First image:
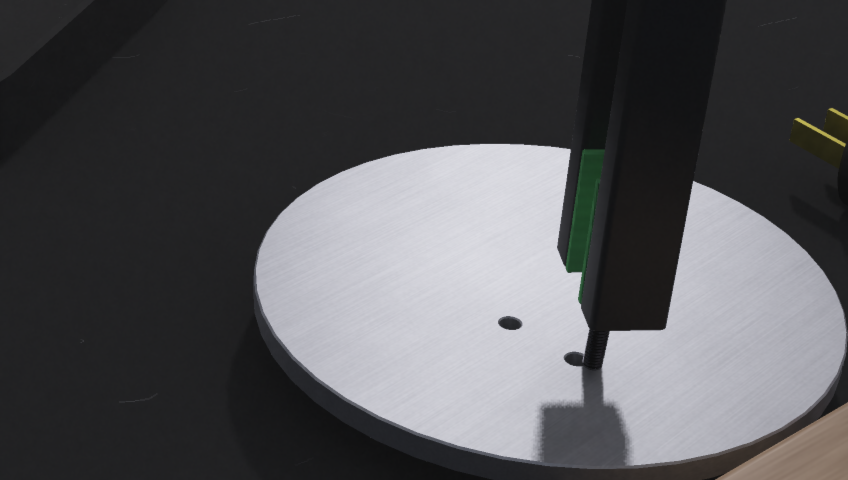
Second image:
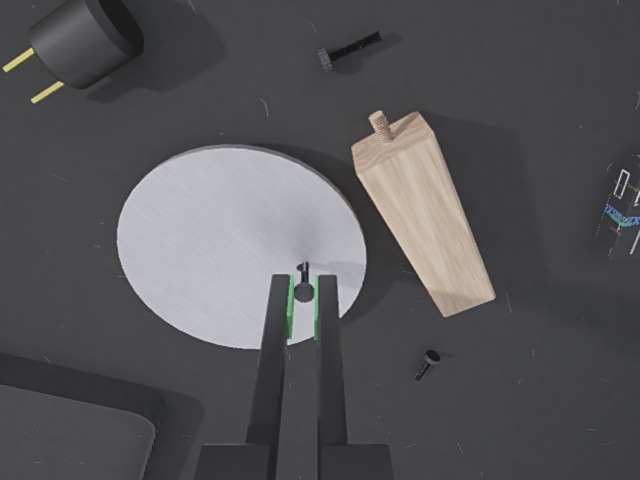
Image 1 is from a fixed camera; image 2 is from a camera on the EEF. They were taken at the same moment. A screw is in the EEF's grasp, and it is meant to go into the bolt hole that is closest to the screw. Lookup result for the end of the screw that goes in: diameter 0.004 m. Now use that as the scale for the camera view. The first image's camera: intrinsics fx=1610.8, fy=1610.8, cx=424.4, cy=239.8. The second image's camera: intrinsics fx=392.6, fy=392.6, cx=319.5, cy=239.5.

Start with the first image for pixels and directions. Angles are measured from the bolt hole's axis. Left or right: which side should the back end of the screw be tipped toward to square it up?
Left
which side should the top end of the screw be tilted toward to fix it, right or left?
left
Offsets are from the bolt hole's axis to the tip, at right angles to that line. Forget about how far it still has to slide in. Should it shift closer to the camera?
No
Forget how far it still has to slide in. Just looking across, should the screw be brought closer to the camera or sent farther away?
farther away
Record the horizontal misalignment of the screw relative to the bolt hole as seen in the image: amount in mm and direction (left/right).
3 mm right
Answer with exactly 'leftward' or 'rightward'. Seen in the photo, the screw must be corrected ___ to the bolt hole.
leftward
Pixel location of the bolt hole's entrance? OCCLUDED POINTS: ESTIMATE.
(576, 359)
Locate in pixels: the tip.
(592, 364)
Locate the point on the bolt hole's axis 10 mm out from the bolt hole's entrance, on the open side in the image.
(583, 315)
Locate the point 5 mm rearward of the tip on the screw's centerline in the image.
(596, 343)
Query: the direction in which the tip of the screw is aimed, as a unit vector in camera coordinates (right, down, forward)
[-0.12, 0.85, 0.51]
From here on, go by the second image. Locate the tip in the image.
(305, 264)
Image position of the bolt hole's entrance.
(300, 267)
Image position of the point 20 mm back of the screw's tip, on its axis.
(304, 289)
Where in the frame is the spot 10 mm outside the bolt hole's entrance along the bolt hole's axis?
(299, 280)
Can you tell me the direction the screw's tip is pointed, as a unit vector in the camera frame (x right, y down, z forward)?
[-0.01, -0.52, 0.86]
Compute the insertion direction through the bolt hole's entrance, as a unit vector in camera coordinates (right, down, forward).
[0.00, -0.55, 0.83]
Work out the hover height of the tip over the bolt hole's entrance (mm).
0 mm
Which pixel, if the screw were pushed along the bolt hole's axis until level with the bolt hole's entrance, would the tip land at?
(305, 264)
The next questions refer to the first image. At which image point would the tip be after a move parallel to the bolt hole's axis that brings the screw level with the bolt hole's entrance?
(591, 365)
